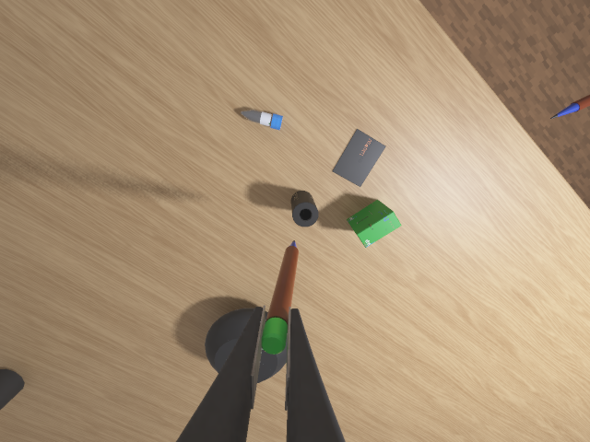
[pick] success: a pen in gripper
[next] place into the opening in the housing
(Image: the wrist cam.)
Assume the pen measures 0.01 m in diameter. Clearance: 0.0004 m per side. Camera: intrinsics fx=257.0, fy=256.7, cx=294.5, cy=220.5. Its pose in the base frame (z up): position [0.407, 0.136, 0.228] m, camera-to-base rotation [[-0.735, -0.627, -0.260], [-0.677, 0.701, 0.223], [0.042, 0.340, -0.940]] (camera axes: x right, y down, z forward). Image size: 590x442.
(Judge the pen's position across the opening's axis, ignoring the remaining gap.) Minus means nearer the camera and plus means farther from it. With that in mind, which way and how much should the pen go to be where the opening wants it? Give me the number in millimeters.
-8.8 mm
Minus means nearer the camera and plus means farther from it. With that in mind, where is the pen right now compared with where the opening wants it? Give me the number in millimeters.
+8.8 mm
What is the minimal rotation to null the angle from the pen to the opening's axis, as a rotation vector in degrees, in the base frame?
[2, -7, 0]
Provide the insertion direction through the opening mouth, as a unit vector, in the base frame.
[0.00, 0.00, -1.00]
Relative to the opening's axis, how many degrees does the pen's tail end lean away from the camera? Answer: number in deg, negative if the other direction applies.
-4
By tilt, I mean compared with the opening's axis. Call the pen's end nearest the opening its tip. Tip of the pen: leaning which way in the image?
Right
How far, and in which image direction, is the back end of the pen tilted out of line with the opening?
6° to the left
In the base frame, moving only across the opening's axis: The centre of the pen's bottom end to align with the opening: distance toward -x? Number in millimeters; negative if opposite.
1.2
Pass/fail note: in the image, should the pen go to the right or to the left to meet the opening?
To the right
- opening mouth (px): (305, 214)
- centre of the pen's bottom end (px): (294, 240)
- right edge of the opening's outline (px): (311, 213)
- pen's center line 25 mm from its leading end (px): (291, 253)
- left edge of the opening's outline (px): (299, 215)
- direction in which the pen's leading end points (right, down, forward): [0.07, -0.28, 0.96]
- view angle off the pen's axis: 21 degrees
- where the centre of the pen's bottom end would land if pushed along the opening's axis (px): (292, 226)
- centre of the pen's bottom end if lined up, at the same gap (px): (308, 228)
